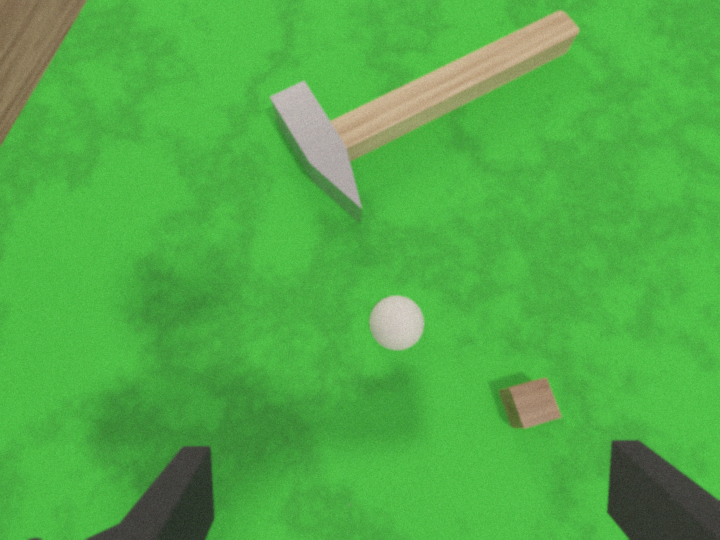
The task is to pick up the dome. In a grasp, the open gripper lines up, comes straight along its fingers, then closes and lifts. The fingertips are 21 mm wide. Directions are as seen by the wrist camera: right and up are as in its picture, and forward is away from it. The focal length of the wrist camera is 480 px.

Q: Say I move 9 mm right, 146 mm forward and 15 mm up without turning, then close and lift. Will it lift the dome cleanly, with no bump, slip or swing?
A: No.

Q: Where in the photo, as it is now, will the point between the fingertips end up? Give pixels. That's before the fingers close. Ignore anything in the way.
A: (400, 343)

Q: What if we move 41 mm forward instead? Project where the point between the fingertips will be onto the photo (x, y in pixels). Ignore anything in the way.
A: (399, 429)

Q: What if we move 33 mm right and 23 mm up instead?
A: (532, 393)

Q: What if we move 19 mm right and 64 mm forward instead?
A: (440, 410)

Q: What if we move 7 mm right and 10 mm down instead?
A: (436, 518)
